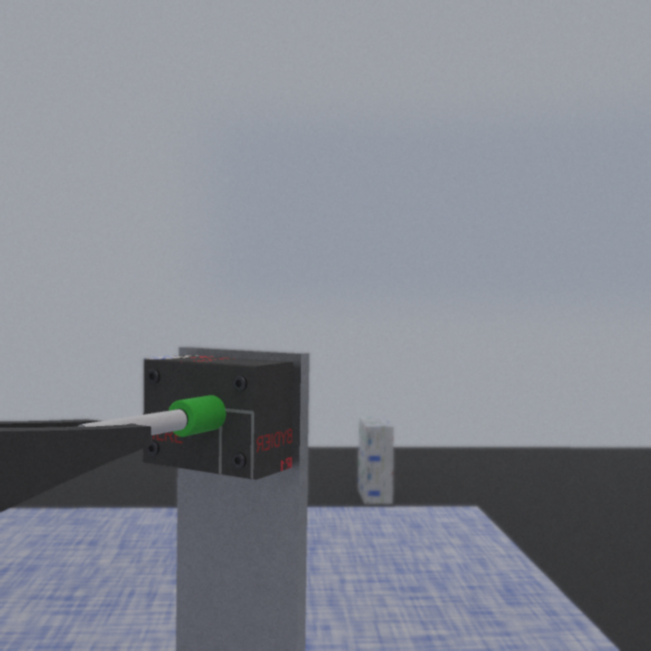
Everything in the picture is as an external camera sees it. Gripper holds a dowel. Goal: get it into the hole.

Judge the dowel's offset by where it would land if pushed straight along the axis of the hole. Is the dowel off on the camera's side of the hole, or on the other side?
the camera's side
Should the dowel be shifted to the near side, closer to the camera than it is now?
No
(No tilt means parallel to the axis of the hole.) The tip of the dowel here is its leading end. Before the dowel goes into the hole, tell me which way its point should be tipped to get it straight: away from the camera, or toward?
Away
